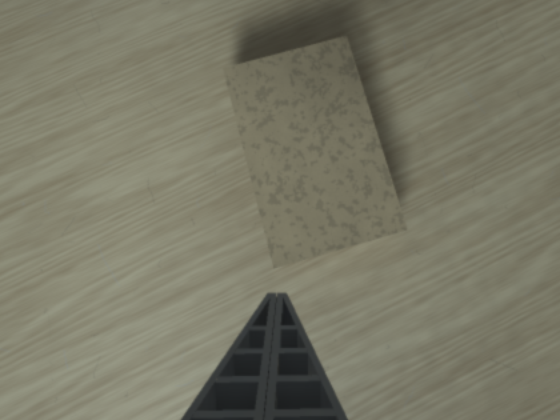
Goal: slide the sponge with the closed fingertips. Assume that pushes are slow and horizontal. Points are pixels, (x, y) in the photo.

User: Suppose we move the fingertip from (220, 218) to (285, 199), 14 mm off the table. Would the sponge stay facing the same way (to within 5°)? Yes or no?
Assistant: No

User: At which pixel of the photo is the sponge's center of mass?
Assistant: (311, 149)
